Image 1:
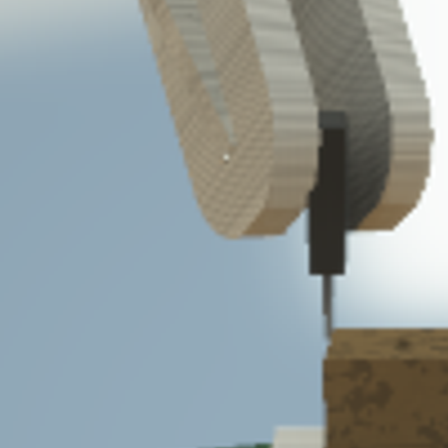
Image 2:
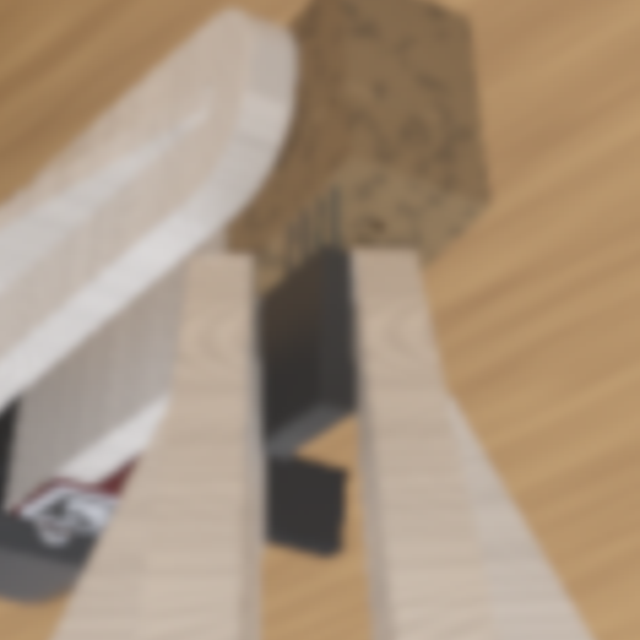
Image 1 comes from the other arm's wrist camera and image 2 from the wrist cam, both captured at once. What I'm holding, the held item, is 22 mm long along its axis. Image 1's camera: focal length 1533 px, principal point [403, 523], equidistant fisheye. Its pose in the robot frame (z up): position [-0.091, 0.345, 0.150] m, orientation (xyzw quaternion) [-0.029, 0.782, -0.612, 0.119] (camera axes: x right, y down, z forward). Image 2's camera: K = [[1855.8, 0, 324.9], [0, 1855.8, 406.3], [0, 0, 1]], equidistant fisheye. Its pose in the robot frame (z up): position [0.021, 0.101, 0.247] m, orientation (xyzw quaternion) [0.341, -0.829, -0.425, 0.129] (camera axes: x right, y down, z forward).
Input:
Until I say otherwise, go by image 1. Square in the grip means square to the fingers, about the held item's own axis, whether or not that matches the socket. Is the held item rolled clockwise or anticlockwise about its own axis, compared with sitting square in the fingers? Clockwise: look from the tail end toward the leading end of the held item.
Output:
clockwise
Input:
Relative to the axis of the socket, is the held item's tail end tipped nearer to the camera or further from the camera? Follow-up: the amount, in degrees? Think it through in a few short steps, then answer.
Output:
If it were straight, the held item would be seen about 83° from end-on
It's seen about 75° from end-on
Its tail end leans 83 - 75 = 8° nearer to the camera, so its leading end points further from the camera
Answer: 8° nearer
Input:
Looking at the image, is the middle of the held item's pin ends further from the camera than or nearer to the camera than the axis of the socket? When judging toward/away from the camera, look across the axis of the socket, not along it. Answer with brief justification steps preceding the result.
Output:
Image 1: leading end at [329, 329], socket at [403, 343]
Image 2: leading end at [311, 205], socket at [355, 249]
Let g be the gap along the axis, d the offset away from image 1's camera, and s the offset to the right in image 1
s ≈ -7.4 mm
In image 1 it looks 1.5 mm out along the axis: 0.99 g + 0.14 d = 1.5
In image 2 it looks -4.1 mm out along the axis: 0.81 g - 0.5 d + 0.32 s = -4.1
Solving: g = 0.8 mm, d = 4.8 mm
Answer: further
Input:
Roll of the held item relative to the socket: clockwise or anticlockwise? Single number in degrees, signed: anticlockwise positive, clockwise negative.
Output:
0
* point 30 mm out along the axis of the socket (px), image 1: [403, 42]
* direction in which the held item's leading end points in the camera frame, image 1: [-0.01, 0.93, 0.38]
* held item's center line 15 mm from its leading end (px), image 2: [305, 359]
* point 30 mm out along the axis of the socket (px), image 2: [371, 543]
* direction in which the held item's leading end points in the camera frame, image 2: [0.03, -0.91, 0.42]
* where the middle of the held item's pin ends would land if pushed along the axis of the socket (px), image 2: [310, 197]
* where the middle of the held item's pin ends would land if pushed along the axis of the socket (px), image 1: [329, 337]
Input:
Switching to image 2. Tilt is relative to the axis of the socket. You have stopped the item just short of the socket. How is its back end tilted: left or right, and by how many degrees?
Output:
Left, 4°
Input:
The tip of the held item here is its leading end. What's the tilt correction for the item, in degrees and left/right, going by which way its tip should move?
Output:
4° left
